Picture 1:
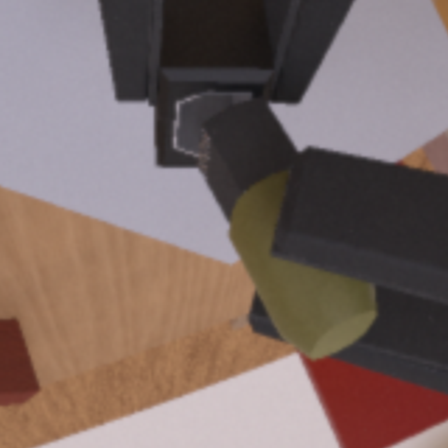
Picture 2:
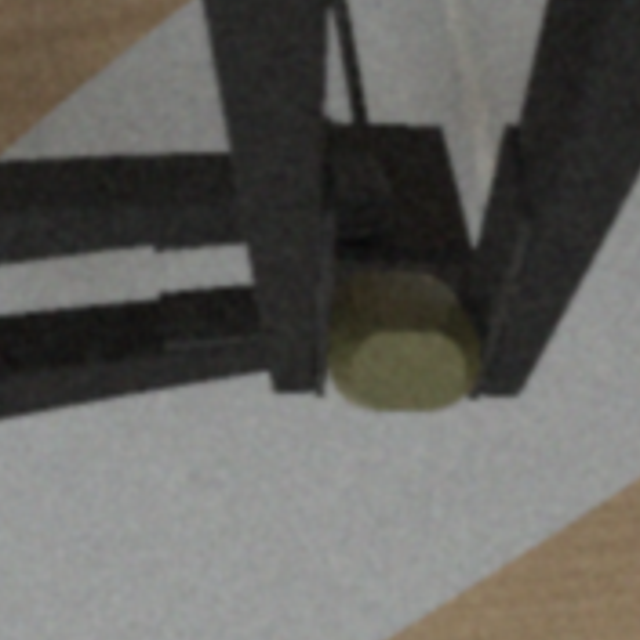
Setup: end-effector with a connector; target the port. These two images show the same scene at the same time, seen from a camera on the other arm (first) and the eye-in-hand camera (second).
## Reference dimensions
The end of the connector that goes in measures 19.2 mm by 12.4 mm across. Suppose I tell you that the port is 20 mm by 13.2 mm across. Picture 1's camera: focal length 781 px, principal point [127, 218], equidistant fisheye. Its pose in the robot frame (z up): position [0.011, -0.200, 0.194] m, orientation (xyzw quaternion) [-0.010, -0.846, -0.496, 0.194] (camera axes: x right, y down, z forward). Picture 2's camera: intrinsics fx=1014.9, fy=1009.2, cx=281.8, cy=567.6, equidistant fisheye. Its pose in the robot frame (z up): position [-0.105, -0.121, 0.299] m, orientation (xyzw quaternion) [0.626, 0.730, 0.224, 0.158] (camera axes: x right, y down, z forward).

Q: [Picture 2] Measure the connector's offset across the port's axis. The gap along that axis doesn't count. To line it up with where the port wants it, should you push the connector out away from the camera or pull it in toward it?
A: Push out

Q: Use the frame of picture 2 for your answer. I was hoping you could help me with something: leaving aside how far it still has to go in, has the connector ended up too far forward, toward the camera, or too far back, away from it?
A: forward
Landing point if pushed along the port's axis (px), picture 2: [382, 286]
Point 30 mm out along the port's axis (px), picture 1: [220, 261]
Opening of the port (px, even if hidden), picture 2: [382, 300]
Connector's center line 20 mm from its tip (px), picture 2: [393, 323]
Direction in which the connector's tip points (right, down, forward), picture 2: [0.02, -0.49, 0.87]

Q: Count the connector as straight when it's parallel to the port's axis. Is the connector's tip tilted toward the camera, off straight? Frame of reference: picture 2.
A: No.

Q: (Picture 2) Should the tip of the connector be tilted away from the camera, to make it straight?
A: No
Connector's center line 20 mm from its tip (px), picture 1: [275, 216]
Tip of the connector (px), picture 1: [227, 135]
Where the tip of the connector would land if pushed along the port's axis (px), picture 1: [226, 125]
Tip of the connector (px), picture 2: [383, 294]
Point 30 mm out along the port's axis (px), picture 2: [393, 408]
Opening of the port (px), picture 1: [210, 125]
